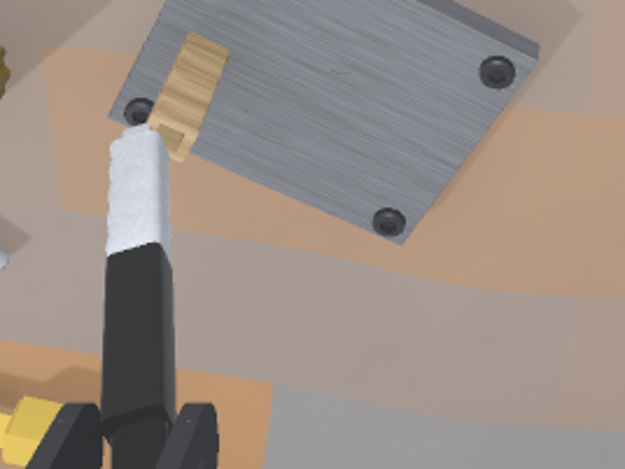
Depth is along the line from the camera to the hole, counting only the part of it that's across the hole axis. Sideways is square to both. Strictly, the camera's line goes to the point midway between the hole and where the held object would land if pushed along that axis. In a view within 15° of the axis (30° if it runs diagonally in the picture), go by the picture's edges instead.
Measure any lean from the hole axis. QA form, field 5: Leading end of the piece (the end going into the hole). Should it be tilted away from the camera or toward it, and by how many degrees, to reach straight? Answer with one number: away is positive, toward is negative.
-10.9°
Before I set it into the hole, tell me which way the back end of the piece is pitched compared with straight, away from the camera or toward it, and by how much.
Toward the camera by 10.9°
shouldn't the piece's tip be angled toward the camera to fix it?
yes
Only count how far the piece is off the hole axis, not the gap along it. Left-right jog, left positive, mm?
-4 mm
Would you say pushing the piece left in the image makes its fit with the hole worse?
Yes
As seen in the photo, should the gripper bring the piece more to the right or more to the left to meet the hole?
It should bring it more to the right.
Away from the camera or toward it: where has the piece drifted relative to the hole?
Toward it
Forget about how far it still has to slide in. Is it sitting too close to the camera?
Yes
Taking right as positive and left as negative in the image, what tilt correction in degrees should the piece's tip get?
13.4°
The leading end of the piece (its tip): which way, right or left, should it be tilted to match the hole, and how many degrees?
Right, 13.4°
